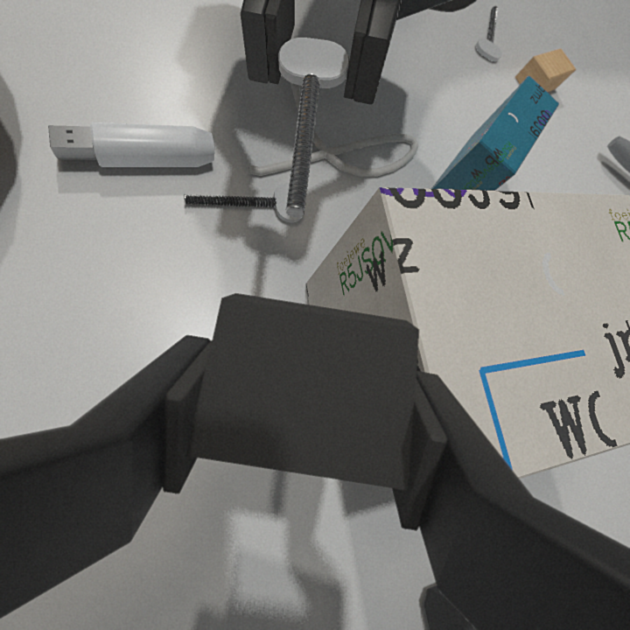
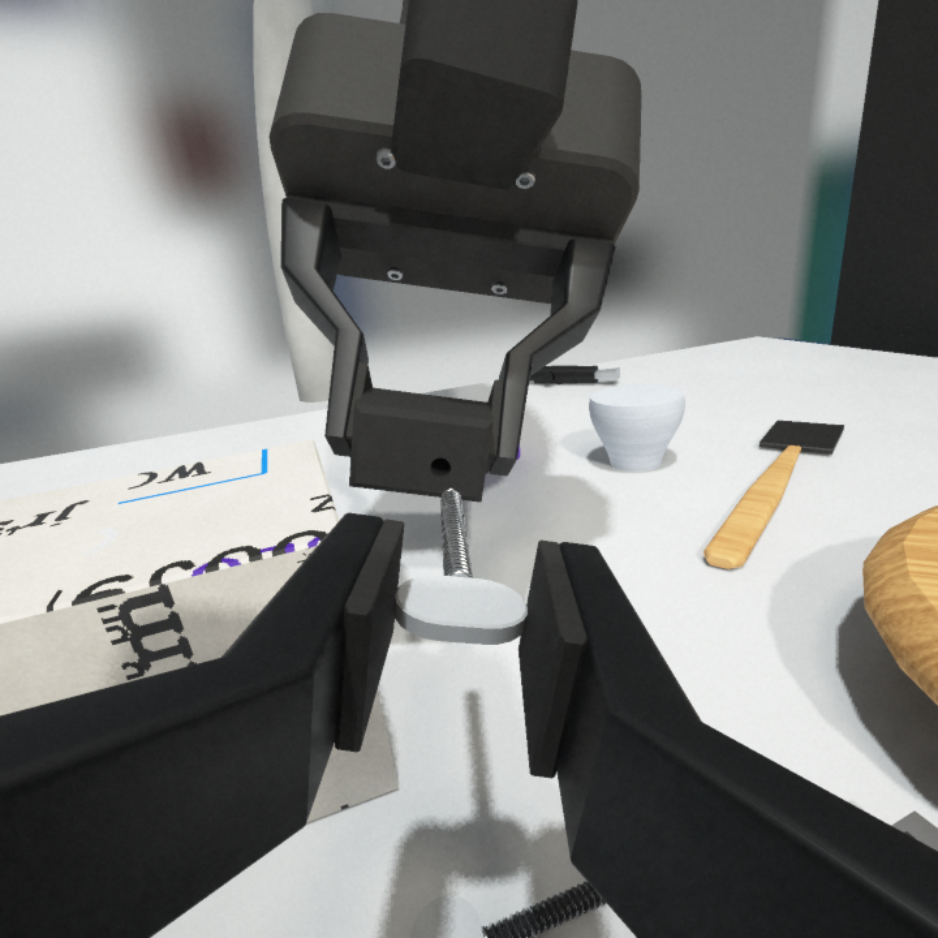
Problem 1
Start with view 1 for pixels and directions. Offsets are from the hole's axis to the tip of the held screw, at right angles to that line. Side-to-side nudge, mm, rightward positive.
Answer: 2.7 mm
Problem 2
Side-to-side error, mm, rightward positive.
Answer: -2.7 mm
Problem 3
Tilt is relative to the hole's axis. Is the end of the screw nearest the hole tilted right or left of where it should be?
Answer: right
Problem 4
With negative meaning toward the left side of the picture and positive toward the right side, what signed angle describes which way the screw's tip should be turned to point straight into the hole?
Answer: -3°
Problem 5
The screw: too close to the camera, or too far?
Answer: Too close
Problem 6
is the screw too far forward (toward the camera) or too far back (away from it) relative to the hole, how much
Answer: too far forward, 0.7 mm
